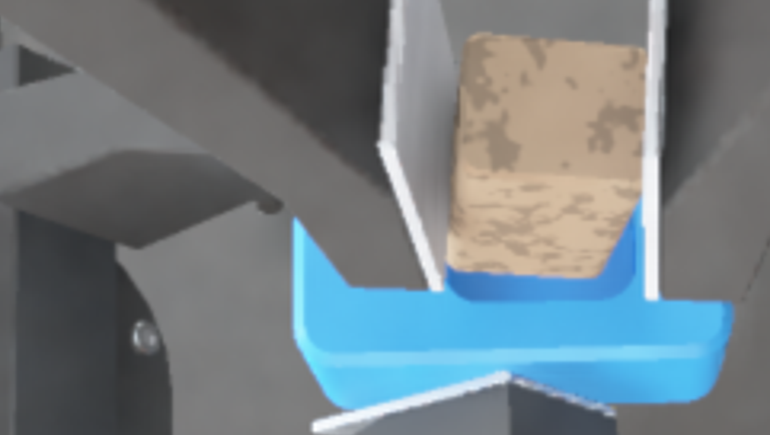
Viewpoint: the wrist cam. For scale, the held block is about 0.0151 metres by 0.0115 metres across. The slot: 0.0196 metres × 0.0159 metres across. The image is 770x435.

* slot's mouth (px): [538, 226]
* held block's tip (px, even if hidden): [526, 217]
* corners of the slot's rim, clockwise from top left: [440, 154], [632, 150], [637, 299], [443, 303]
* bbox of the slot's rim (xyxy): [440, 150, 637, 303]
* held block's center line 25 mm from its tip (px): [552, 128]
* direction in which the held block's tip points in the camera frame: [-0.15, 0.08, 0.99]
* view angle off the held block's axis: 17°
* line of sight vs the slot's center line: 21°
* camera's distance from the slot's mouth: 16.9 cm
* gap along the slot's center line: 10.1 mm
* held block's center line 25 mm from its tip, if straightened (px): [516, 99]
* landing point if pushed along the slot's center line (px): [529, 254]
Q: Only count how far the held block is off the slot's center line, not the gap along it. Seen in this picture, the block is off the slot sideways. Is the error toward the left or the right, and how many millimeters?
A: Toward the left, 1.1 mm
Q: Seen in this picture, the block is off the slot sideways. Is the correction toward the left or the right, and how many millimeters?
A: Toward the right, 1.1 mm
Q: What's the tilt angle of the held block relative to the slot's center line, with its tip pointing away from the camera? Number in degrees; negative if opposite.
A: 6
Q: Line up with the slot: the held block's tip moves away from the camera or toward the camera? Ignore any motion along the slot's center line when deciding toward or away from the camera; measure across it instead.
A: away
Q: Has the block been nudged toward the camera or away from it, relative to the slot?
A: Toward it
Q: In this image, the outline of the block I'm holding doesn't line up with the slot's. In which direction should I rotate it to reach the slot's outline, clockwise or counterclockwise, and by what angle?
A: Counterclockwise, 3°.
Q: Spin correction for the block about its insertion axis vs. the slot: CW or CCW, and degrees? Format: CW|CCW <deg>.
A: CCW 3
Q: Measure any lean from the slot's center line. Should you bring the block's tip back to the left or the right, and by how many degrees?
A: The right, 6°
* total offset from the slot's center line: 3.1 mm
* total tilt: 9°
